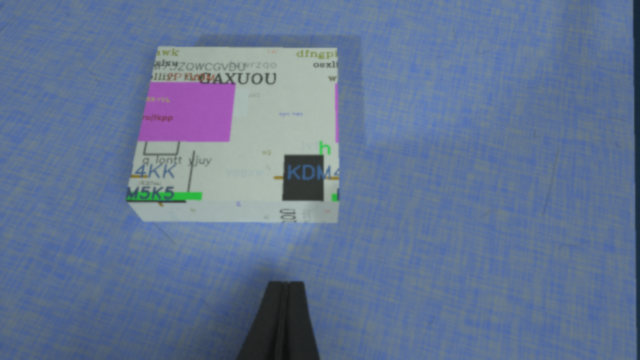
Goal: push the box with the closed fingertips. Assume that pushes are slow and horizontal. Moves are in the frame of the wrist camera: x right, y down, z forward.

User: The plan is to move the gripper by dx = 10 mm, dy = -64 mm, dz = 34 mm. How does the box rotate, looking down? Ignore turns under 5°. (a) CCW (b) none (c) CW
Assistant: a
